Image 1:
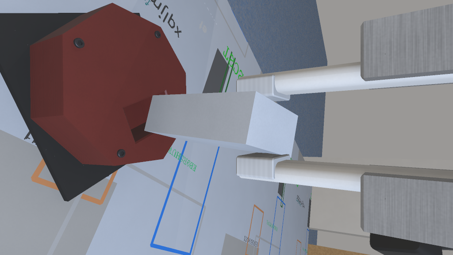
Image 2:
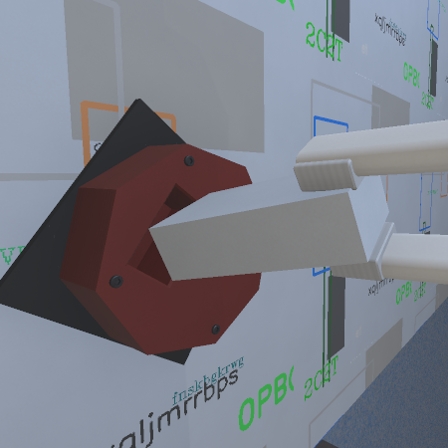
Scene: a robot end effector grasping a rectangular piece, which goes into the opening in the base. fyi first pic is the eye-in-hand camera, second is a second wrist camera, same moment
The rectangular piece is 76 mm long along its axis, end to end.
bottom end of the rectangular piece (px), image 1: (174, 120)
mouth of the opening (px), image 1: (152, 114)
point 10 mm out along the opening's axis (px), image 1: (163, 113)
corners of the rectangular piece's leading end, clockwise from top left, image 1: (152, 95), (199, 112), (192, 142), (144, 130)
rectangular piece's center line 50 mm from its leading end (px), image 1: (232, 124)
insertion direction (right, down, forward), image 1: [-0.88, 0.03, 0.47]
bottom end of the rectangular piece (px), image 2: (192, 233)
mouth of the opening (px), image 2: (172, 236)
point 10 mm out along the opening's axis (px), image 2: (187, 238)
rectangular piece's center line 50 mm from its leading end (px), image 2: (300, 215)
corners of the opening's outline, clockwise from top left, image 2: (176, 185), (208, 212), (168, 286), (128, 264)
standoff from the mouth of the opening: 18.3 mm
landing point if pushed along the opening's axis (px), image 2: (165, 229)
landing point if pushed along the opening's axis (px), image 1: (153, 121)
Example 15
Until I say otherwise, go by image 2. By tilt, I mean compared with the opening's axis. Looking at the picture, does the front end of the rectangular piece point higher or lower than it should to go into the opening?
lower
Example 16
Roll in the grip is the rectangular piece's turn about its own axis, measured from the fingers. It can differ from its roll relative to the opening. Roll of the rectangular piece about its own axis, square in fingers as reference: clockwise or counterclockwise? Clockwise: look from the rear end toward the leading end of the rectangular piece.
clockwise
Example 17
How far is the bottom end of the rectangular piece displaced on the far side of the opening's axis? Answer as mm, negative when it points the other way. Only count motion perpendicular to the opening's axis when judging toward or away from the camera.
-4.2
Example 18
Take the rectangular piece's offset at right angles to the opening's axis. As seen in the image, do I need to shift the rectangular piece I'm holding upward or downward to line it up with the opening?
downward
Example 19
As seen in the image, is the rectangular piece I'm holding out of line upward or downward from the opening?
upward
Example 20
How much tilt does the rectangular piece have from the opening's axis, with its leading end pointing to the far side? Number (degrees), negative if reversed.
-6
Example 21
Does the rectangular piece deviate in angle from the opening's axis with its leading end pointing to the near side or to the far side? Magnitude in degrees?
near side, 6°
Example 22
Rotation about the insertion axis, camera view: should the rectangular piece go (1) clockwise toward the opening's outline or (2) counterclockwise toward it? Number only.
2
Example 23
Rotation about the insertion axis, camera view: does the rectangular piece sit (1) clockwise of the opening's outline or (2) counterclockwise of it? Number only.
1
